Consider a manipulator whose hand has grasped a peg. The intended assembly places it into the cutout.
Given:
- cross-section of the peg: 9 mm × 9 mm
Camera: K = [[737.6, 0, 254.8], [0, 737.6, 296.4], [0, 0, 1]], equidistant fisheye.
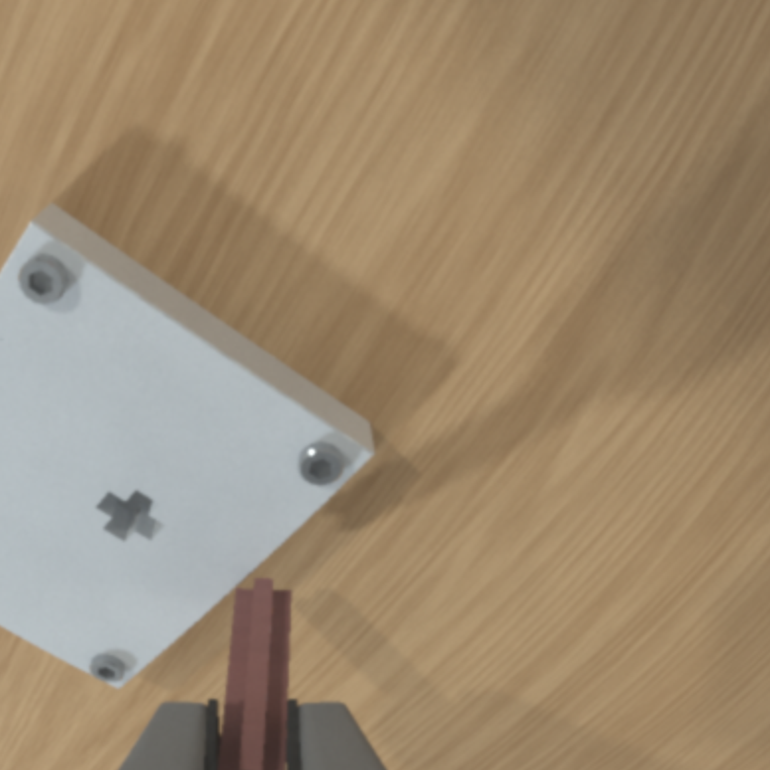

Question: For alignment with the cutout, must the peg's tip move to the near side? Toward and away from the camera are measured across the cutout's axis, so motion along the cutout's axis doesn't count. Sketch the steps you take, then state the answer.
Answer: Leading end at (263, 594), cutout at (130, 516)
Gap along the axis ≈ 0.8 mm
Pushed straight in, it lands at (263, 591)
Its miss has a component of 52.7 px to the far side
Scale that way ≈ 4.57 px/mm
Offset = 52.7 / 4.57 = 11.5 mm
Final answer: Yes

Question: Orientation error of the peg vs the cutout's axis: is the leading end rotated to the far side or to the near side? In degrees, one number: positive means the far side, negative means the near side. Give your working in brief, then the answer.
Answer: Leading end at (263, 594)
30 mm back along its center line: (252, 763)
If it were straight, that would be at (256, 748)
The difference has a component of 17.0 px to the far side
At about 3.8 px/mm, that's 17.0 / 3.8 = 4.5 mm
Its rear end leans asin(4.5 / 30) = 9° that way, so its leading end points to the near side
Final answer: -9

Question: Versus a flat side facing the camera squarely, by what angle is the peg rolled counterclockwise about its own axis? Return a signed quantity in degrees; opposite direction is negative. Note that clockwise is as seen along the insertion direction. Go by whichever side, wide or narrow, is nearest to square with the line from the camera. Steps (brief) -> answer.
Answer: Across its leading end, its midline runs from (235, 593) to (291, 595)
Square to the camera, that would run from (235, 592) to (291, 596)
So it's rolled about 2° counterclockwise
Final answer: 2

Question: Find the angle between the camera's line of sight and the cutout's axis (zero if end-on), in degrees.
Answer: 41°

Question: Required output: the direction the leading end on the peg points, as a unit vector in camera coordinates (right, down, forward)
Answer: [0.06, -0.51, 0.86]

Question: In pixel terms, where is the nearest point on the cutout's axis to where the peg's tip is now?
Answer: (129, 520)
